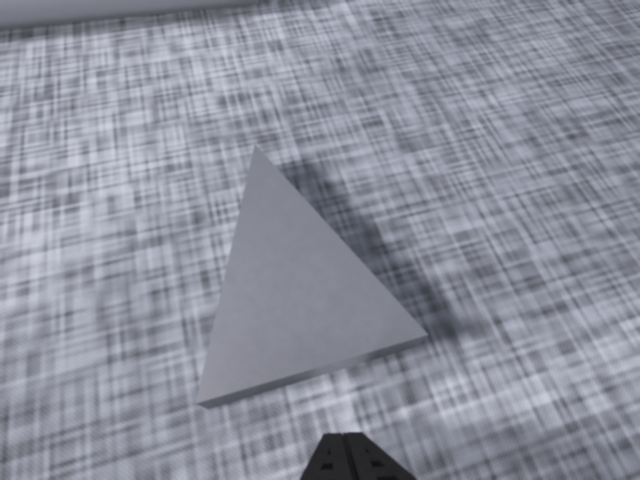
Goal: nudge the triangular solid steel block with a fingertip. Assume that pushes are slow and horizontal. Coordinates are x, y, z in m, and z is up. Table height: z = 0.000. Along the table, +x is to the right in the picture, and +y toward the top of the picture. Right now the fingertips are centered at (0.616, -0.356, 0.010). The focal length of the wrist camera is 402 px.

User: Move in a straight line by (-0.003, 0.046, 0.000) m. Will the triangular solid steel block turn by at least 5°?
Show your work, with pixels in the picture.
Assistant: The push goes from (343, 451) to (327, 283).
In the picture, it goes mostly up.
The center of mass is at (293, 287).
The push's line passes right of the center of mass.
Pushing up, right of the center of mass, turns it counterclockwise.
Answer: Yes.

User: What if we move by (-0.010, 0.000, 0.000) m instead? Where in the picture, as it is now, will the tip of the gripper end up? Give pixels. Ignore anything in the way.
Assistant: (303, 451)
